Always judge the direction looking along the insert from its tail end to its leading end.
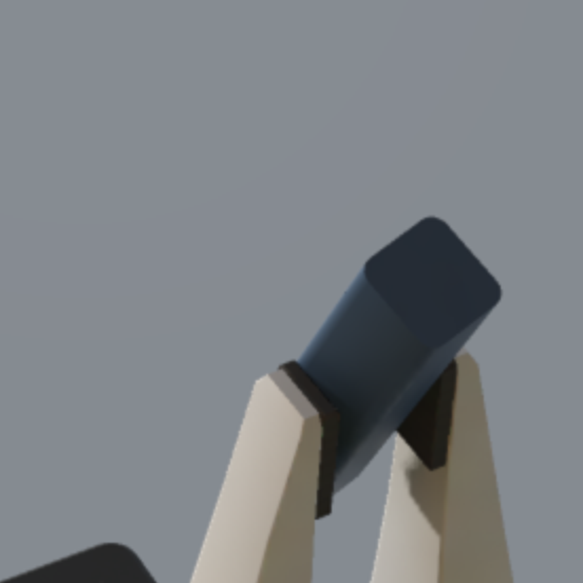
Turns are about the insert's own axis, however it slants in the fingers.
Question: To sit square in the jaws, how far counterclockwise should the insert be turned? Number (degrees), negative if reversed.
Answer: 13.5
